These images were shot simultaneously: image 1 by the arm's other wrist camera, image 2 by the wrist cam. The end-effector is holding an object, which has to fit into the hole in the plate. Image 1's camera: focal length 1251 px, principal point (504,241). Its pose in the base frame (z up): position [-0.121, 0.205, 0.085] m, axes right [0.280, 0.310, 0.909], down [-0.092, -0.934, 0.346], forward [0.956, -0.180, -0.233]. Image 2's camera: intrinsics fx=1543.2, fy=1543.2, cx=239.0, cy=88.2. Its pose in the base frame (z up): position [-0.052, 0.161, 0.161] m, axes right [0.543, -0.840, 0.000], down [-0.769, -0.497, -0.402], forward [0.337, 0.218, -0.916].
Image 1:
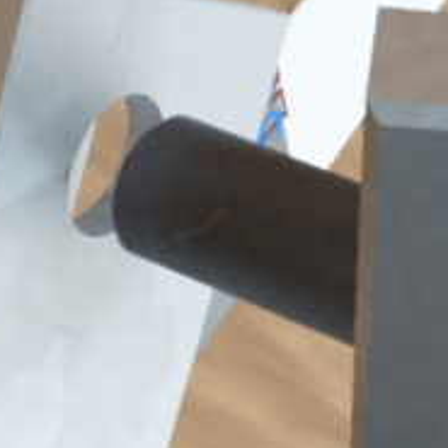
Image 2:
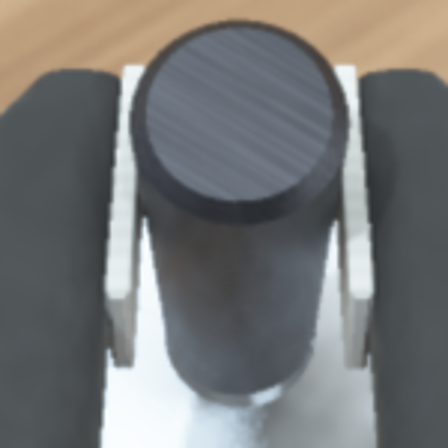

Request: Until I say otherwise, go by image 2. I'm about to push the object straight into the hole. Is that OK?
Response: Yes. It's lined up and straight, so push it straight in.
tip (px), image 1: (151,181)
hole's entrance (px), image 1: (118,166)
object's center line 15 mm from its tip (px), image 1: (295,239)
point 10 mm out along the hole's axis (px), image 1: (212,203)
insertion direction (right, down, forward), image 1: [-0.91, -0.35, 0.23]
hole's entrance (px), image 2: (239,331)
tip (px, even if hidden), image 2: (239,323)
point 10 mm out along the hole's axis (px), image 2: (239,300)
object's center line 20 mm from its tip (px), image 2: (239,256)
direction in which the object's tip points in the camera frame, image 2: [0.00, 0.40, 0.92]
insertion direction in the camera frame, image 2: [0.00, 0.40, 0.92]
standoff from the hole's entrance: 3.7 mm
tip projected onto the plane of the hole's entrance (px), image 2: (239,333)
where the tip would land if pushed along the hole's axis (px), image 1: (116,167)

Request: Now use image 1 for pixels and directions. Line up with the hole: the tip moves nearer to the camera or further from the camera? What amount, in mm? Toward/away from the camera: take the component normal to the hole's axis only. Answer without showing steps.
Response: further, 0.2 mm
